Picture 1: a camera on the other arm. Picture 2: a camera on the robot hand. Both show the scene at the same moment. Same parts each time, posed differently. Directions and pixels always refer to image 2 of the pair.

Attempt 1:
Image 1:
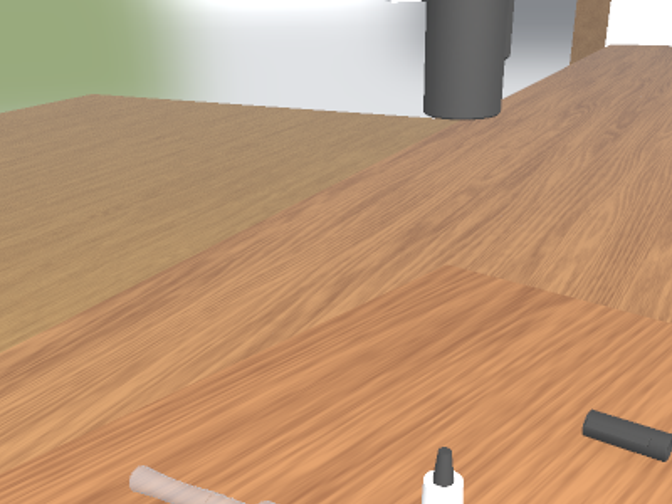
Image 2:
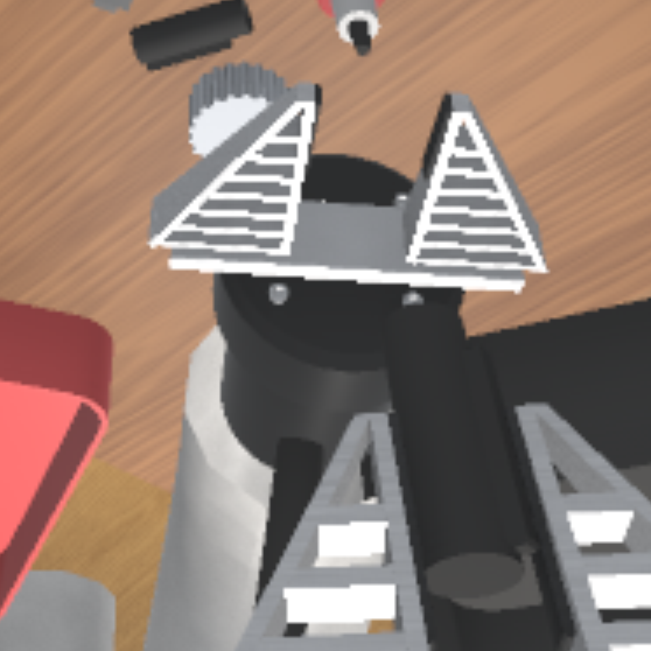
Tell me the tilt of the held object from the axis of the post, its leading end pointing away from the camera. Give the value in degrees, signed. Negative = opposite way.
0
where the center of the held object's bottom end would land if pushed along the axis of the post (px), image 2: (363, 50)

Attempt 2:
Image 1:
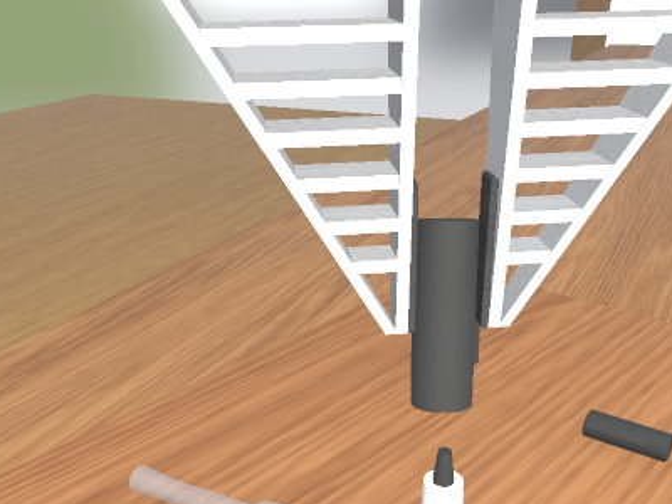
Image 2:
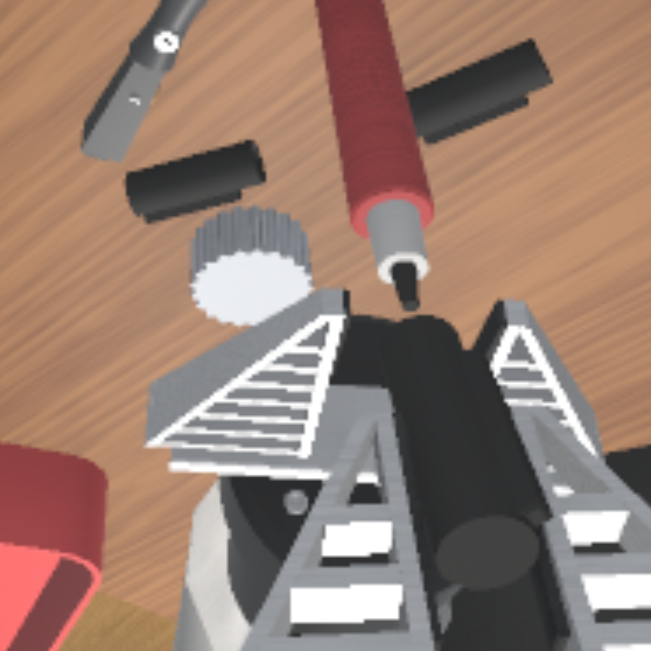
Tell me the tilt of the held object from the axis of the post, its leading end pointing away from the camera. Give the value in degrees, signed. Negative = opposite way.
+14
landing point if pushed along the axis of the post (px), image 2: (408, 295)

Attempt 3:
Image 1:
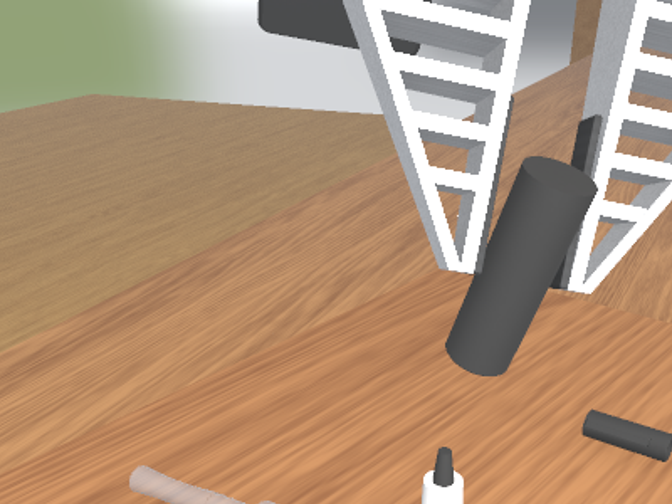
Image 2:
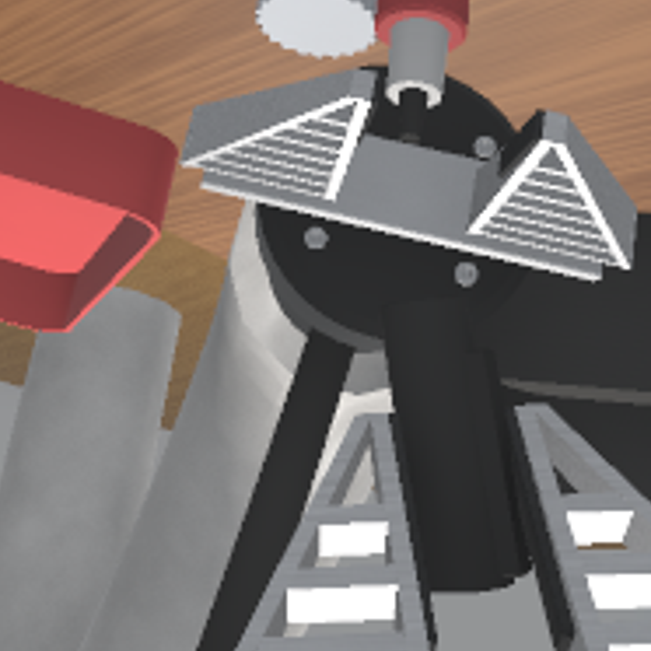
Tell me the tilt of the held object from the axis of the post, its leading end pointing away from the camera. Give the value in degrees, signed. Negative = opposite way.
-13
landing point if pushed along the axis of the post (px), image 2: (434, 153)

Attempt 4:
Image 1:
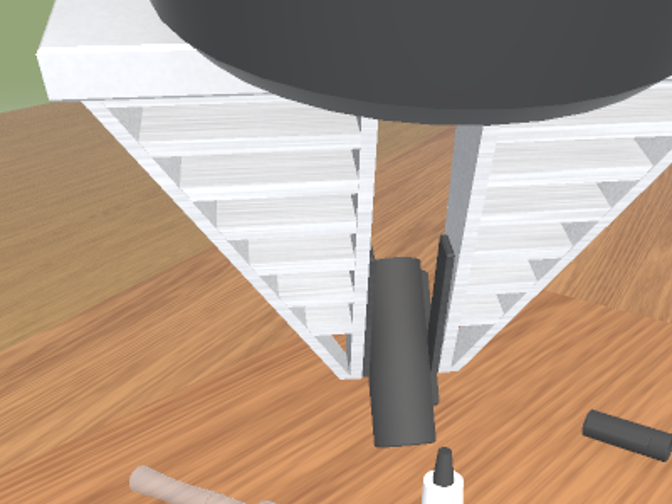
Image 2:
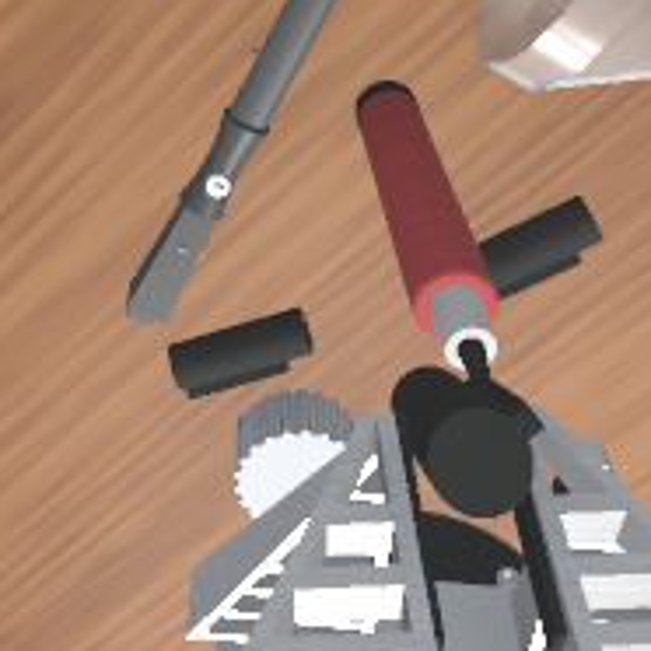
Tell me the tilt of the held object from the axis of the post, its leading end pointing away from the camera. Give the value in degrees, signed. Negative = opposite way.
+31
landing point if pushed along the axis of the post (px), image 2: (426, 392)

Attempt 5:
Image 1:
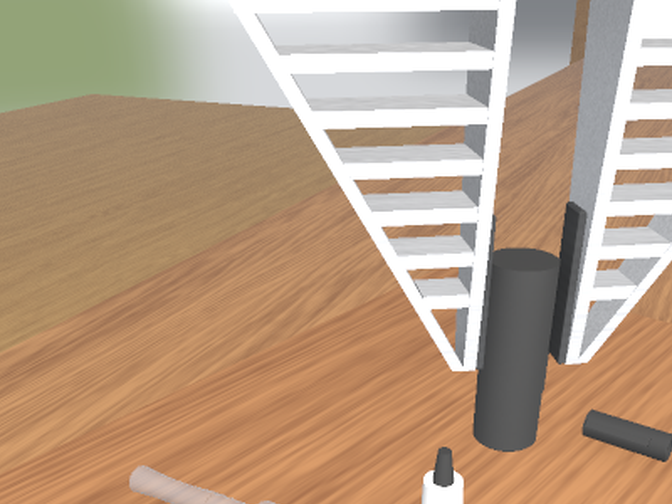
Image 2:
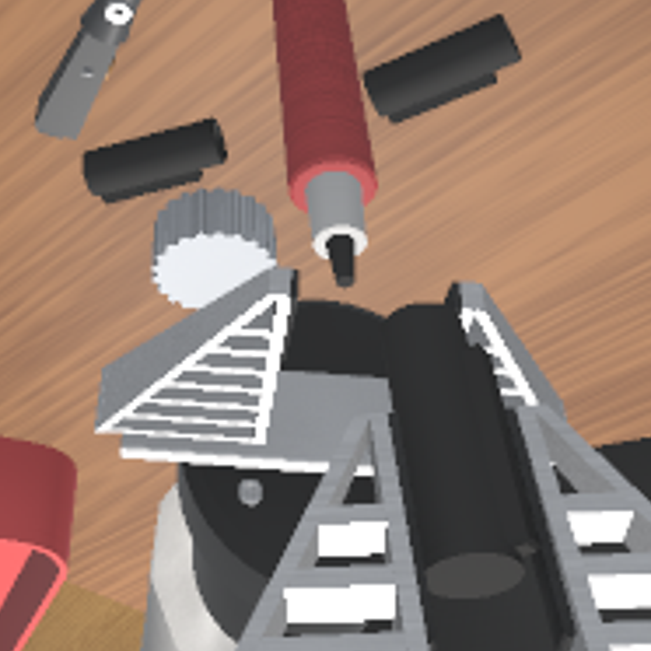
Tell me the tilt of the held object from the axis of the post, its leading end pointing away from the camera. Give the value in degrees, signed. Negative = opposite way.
0
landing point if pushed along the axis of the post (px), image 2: (415, 296)

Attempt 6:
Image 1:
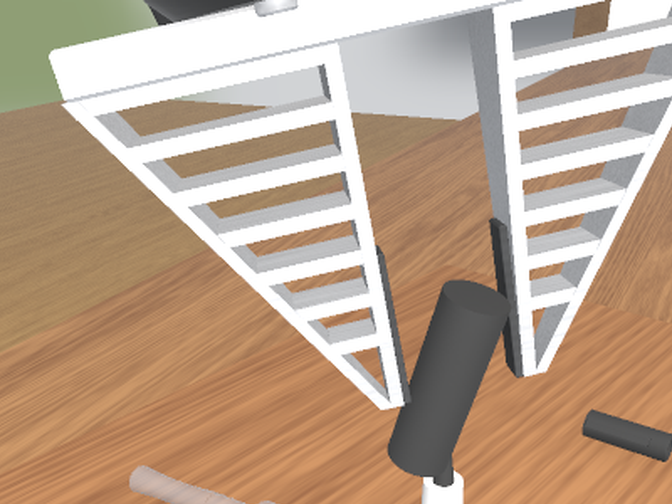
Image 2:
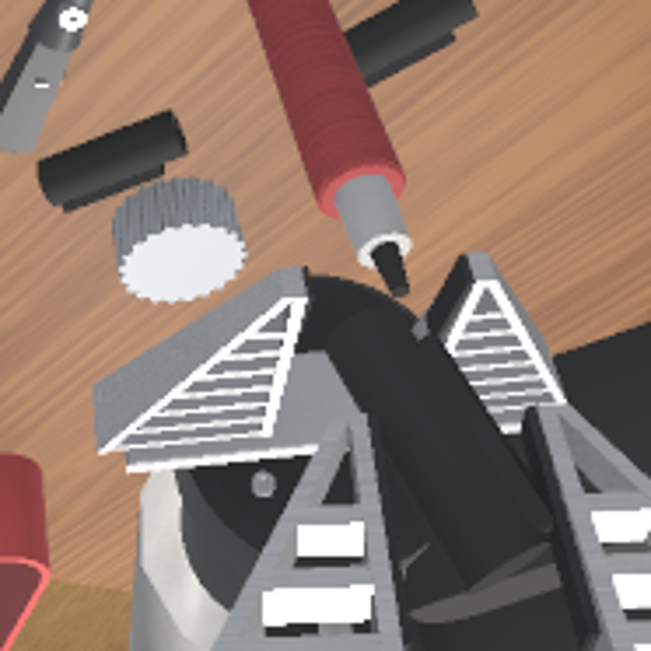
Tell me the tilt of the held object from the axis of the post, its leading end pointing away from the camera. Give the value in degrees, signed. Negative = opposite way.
-10
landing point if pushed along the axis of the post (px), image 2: (355, 316)
